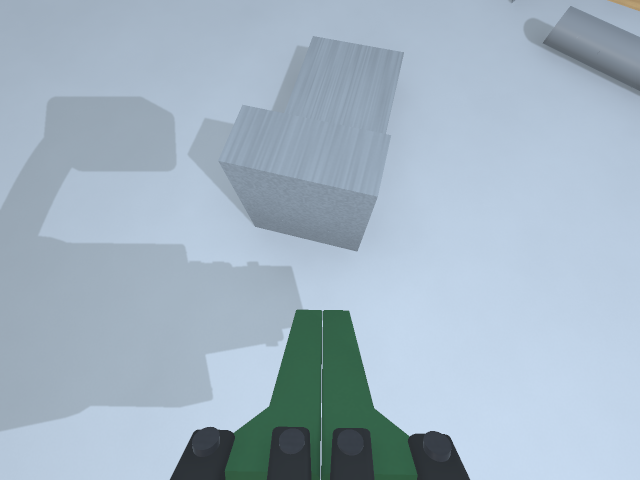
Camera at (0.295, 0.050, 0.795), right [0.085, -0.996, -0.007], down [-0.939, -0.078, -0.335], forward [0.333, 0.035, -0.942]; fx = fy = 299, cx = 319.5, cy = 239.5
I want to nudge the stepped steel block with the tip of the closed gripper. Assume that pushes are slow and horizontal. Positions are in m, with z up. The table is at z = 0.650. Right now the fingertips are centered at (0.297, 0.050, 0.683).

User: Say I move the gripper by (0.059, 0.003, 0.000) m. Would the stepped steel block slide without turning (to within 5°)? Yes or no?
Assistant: Yes

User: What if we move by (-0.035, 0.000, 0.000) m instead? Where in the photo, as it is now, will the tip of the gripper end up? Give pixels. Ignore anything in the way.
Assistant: (313, 456)

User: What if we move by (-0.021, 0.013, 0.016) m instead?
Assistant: (270, 412)
